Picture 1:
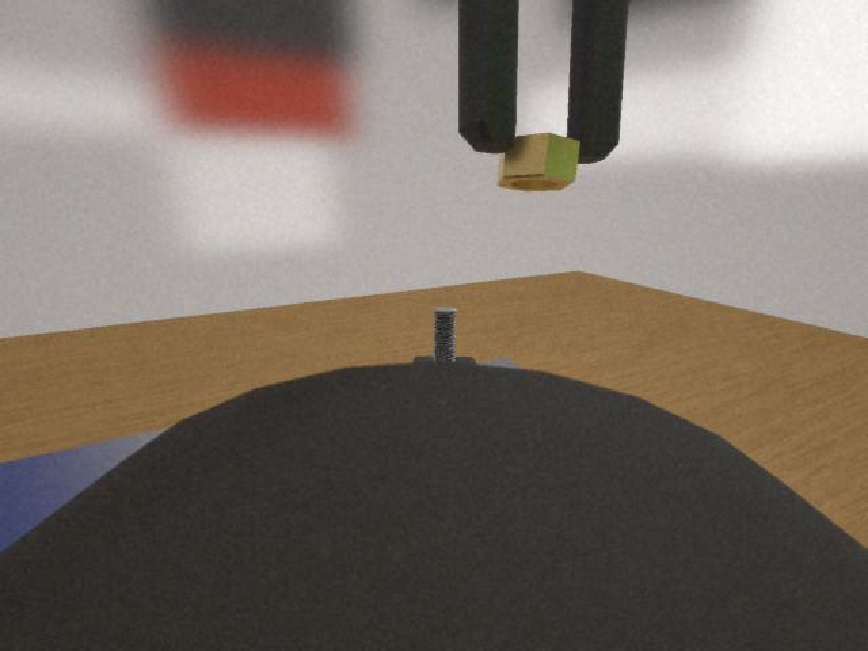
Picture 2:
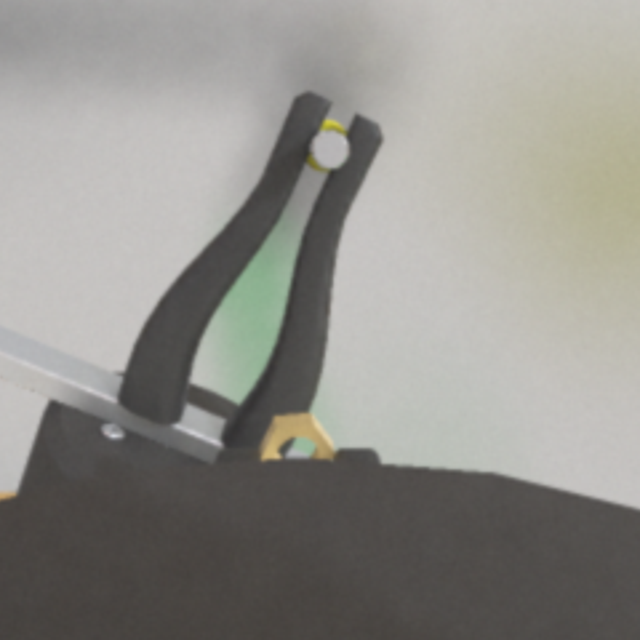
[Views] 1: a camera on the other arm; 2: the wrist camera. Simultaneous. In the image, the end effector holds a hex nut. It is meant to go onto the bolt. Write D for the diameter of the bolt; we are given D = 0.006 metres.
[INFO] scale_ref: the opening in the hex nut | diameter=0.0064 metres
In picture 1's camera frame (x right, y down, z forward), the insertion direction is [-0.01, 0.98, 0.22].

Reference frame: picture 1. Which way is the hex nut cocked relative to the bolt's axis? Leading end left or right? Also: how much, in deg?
Left, 3°
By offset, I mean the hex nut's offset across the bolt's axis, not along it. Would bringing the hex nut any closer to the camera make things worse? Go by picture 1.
Yes
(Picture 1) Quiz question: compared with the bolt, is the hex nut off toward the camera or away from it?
Toward it
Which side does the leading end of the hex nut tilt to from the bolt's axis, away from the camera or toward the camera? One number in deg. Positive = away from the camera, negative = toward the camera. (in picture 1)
-3
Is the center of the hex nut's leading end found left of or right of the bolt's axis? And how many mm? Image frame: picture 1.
Right, 15.3 mm
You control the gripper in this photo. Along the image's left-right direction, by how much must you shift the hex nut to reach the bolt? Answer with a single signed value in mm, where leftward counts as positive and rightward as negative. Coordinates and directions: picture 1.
+15.3 mm
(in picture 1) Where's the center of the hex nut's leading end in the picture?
[533, 184]
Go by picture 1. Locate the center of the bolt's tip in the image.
[445, 308]
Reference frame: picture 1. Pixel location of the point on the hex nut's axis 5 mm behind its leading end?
[537, 146]
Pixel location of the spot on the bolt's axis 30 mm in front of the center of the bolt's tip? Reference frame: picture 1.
[447, 187]
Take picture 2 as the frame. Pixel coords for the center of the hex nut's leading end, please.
[295, 443]
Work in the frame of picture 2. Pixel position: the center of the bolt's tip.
[330, 150]
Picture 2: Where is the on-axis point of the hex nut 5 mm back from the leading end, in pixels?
[297, 456]
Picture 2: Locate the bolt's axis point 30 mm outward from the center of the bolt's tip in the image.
[341, 158]
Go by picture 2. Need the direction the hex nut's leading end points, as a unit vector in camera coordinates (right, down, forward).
[-0.03, -0.34, 0.94]
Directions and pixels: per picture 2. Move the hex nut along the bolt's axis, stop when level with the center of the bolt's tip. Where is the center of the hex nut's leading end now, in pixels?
[295, 387]
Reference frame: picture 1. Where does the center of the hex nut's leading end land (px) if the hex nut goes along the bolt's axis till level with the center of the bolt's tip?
[522, 355]
